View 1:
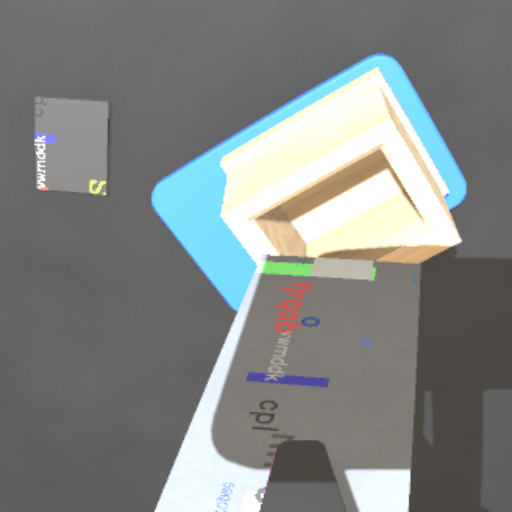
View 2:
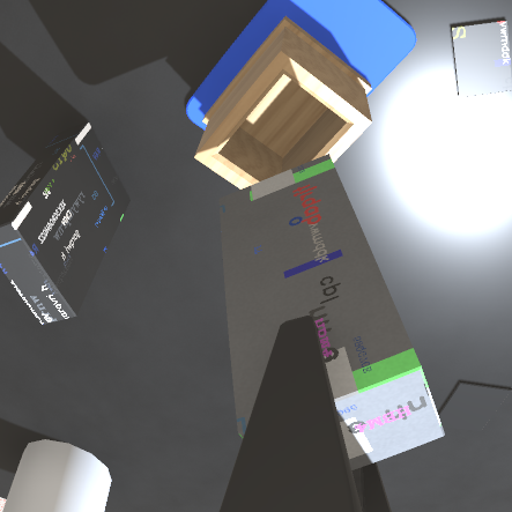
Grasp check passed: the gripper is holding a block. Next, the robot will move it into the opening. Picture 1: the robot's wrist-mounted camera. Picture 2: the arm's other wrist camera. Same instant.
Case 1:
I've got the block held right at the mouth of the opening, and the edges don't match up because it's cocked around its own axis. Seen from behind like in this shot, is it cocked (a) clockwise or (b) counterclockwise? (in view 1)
a
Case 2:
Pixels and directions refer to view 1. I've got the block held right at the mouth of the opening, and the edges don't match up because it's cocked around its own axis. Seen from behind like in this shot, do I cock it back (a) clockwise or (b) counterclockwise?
b
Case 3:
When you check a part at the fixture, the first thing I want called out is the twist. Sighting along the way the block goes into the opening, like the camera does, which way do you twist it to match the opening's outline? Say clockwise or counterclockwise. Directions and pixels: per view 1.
counterclockwise
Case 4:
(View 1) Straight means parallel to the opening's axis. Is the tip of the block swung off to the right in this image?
Yes.
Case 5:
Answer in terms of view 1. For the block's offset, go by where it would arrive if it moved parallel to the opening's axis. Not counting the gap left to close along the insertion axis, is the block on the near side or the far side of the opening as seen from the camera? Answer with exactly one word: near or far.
near
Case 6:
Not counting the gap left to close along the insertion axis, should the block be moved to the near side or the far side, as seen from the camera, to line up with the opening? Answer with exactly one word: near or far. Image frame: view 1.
far
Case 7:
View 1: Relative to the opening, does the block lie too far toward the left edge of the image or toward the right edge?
It lies too far toward the left edge.
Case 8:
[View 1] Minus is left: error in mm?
-2.9 mm
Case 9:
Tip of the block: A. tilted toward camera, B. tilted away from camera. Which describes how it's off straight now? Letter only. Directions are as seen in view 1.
B
